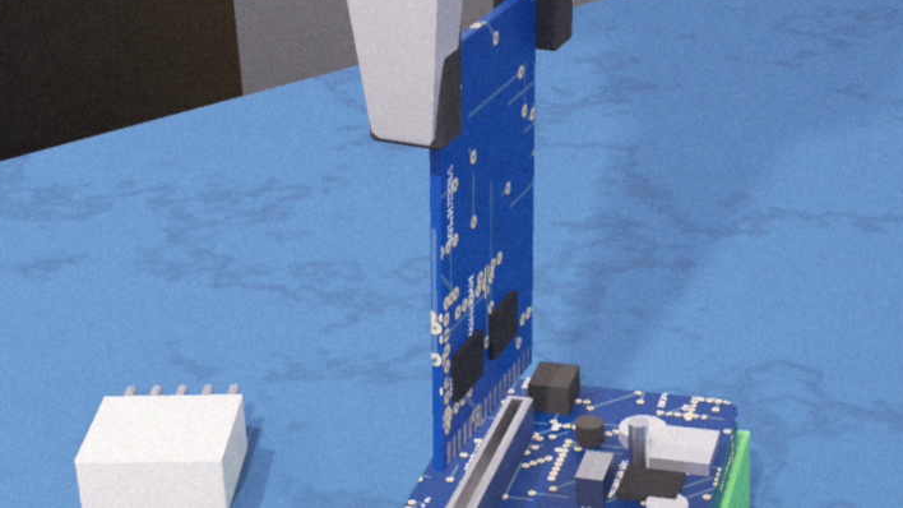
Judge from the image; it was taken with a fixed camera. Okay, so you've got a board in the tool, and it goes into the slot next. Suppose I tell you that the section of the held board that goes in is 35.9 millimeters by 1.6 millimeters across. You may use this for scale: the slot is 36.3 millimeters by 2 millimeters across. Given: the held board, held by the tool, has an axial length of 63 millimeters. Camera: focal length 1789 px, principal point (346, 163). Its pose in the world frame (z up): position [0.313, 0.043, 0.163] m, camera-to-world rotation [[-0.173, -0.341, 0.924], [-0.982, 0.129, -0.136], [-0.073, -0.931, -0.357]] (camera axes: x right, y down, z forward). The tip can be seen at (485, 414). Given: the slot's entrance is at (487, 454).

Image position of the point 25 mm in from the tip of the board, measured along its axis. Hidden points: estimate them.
(485, 266)
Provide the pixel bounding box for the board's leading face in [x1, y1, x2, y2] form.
[433, 361, 531, 472]
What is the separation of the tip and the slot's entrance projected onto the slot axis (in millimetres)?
7.1
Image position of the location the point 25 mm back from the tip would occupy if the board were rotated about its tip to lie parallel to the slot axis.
(477, 265)
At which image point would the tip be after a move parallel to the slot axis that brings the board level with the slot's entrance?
(487, 454)
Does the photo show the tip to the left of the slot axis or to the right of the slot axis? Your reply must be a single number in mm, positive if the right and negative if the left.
-0.1
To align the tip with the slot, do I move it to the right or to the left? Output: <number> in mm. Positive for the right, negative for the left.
0.1
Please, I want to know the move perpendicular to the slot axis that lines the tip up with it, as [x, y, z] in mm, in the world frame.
[0.0, -0.1, 0.0]
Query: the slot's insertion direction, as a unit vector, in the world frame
[0.00, 0.00, -1.00]
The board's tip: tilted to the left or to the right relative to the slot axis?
Left
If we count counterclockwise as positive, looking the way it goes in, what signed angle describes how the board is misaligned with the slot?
-7°
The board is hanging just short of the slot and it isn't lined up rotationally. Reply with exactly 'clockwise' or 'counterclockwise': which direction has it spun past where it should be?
clockwise
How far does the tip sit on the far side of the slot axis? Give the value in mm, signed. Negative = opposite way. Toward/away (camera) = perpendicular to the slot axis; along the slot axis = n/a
0.0
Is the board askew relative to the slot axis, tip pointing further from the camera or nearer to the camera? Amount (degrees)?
1 degree further
